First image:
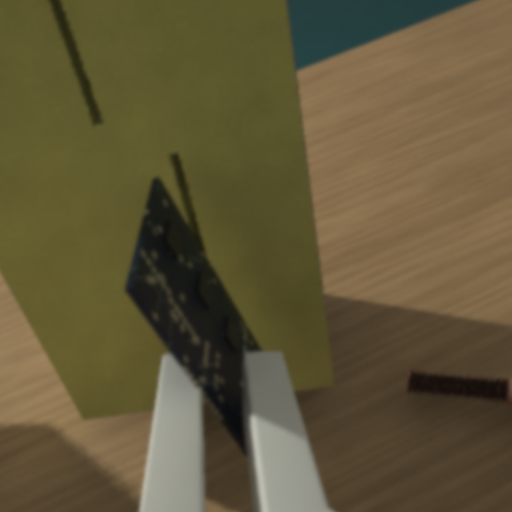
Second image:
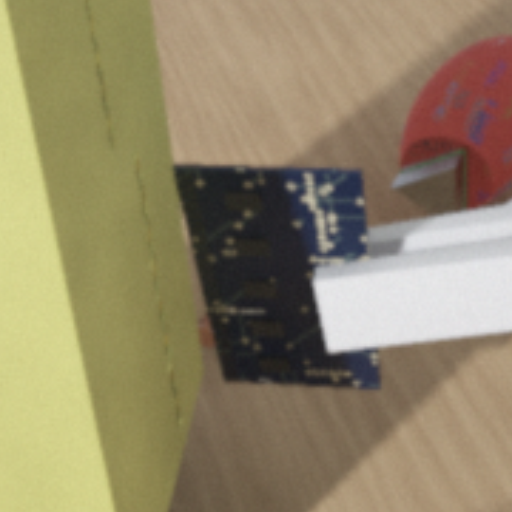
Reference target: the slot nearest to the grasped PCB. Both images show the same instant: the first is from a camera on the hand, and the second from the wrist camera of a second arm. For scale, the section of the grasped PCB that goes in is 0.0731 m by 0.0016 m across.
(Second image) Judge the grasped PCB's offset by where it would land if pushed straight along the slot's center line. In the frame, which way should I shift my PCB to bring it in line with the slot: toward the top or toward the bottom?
bottom
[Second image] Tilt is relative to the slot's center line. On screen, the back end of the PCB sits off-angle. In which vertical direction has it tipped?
Down
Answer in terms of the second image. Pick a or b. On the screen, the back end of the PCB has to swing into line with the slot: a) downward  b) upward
b
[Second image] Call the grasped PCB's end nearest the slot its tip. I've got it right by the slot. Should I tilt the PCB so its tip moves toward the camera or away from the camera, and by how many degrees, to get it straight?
Tip toward the camera, 2°
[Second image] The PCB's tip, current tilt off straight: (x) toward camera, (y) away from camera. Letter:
y
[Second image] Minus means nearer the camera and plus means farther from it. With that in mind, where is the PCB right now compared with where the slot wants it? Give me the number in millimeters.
+3.4 mm
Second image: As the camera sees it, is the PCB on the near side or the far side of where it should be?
the far side
